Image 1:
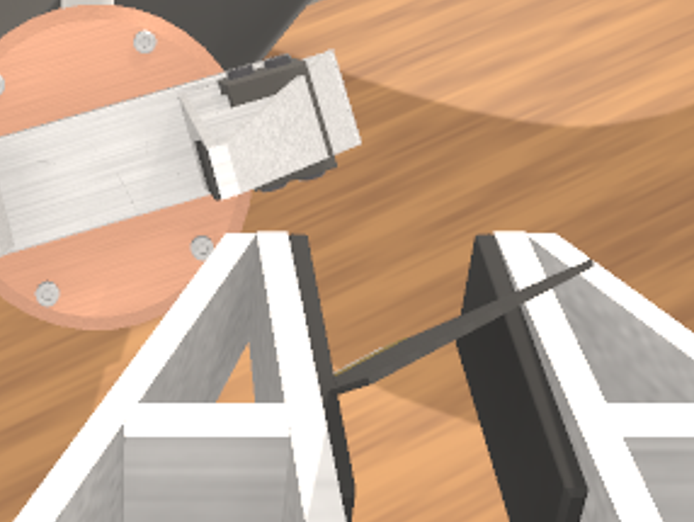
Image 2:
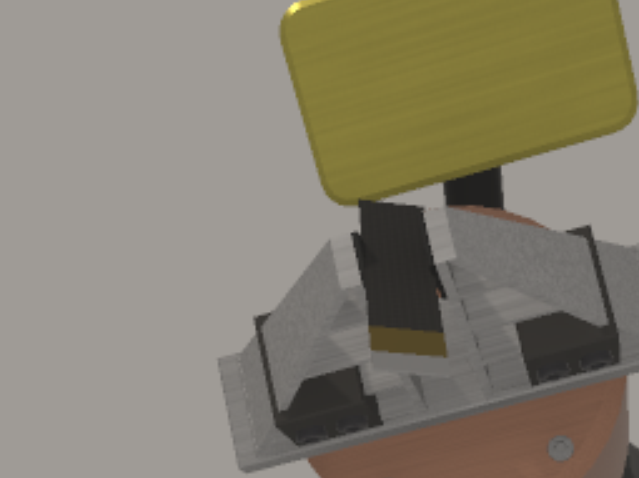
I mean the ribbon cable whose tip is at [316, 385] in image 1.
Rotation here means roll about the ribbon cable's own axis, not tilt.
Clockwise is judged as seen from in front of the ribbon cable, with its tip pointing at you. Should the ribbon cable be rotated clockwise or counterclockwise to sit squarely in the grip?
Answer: Counterclockwise
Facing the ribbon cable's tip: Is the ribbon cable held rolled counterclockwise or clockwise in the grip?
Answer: Clockwise
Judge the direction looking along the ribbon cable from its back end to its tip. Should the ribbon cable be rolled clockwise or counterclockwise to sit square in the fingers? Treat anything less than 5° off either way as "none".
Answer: Clockwise
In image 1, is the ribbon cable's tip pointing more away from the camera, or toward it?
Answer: Away
